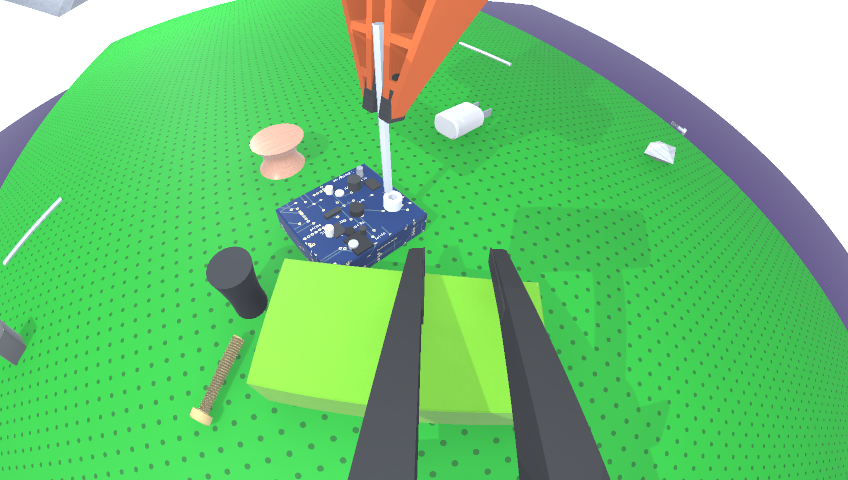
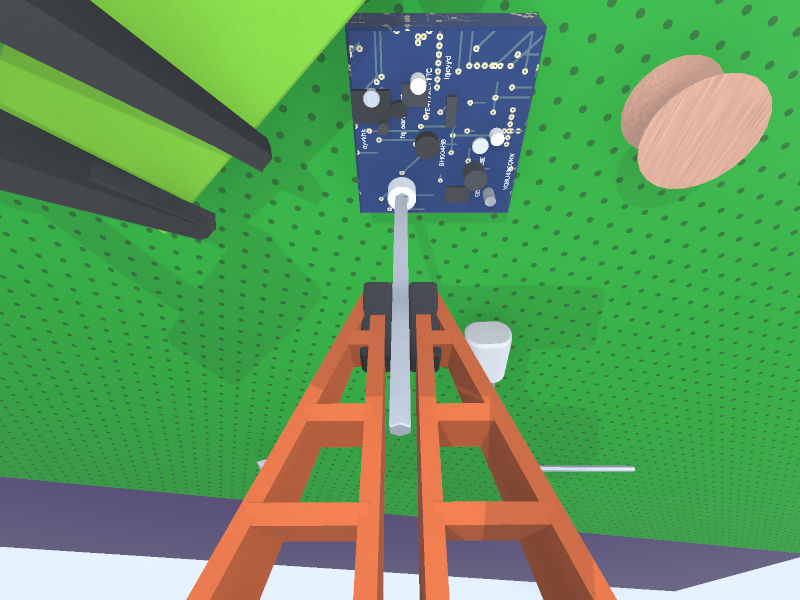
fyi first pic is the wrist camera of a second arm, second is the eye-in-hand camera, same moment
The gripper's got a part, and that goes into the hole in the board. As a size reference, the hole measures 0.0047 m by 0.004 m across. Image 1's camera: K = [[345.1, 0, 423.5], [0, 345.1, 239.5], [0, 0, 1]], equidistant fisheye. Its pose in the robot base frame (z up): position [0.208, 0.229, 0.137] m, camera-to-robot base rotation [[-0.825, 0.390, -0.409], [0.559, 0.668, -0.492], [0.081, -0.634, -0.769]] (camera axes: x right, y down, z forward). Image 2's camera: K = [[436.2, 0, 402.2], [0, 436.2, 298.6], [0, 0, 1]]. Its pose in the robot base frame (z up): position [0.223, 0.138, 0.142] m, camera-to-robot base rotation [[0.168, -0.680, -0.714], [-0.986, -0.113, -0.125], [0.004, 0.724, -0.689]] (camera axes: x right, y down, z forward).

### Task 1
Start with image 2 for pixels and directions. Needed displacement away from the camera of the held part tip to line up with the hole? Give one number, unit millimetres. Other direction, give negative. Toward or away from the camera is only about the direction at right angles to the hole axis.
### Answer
3.3
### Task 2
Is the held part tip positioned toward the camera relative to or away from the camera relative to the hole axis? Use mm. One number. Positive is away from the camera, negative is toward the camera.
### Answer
-3.3
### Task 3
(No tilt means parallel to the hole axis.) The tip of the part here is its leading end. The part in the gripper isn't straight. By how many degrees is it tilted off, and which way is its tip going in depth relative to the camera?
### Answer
5°, tip away from the camera
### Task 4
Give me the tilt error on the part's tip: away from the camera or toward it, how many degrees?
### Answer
Away from the camera, 5°
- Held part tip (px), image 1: (388, 190)
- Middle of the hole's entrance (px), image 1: (392, 196)
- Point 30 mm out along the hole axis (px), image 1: (394, 146)
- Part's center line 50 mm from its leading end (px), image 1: (382, 98)
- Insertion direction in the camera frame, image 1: [-0.08, 0.63, 0.77]
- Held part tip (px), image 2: (401, 202)
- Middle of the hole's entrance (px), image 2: (401, 199)
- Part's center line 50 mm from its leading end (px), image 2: (400, 312)
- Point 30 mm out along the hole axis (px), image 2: (402, 261)
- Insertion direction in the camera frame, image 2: [0.00, -0.72, 0.69]
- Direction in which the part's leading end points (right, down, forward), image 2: [0.00, -0.66, 0.75]
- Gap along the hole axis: 6.1 mm
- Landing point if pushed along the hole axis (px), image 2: (400, 191)
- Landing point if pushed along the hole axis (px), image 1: (388, 199)
